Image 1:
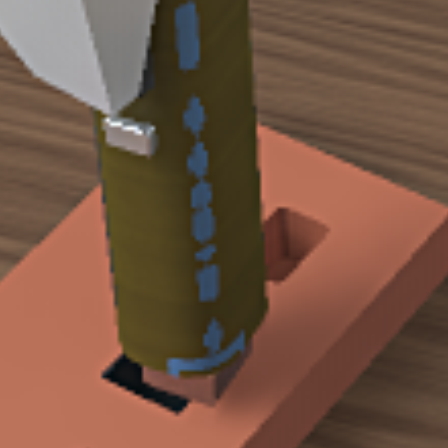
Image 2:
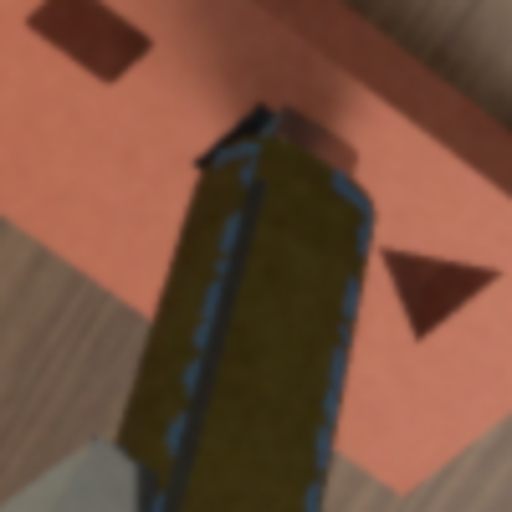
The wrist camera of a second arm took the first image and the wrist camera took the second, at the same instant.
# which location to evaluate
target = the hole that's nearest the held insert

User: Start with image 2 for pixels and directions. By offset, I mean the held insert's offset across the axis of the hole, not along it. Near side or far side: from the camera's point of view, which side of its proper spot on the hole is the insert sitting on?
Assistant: Near side

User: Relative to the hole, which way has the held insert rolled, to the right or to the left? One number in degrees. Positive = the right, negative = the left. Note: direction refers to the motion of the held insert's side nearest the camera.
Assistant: -7.8

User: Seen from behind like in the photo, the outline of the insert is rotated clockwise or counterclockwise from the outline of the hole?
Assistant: counterclockwise

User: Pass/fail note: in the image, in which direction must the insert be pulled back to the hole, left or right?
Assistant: Left

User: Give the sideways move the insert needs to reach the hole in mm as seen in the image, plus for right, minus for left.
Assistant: -2 mm
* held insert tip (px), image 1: (198, 376)
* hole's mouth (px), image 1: (166, 365)
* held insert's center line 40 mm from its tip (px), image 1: (168, 39)
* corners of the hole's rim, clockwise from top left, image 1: (156, 320), (230, 355), (177, 412), (103, 376)
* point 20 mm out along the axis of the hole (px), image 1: (151, 213)
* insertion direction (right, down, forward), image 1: [0.01, 0.65, 0.76]
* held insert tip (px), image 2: (299, 147)
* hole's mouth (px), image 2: (266, 163)
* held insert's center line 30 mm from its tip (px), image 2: (229, 427)
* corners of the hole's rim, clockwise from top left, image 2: (194, 164), (260, 105), (338, 163), (271, 221)
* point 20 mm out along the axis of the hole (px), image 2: (230, 340)
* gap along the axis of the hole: 1 mm
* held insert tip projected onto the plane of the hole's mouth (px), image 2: (300, 138)
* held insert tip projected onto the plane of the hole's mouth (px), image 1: (199, 384)

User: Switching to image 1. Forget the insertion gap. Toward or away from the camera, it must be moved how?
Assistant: Away from the camera

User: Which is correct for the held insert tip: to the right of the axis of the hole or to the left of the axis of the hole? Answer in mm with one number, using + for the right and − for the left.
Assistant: 3
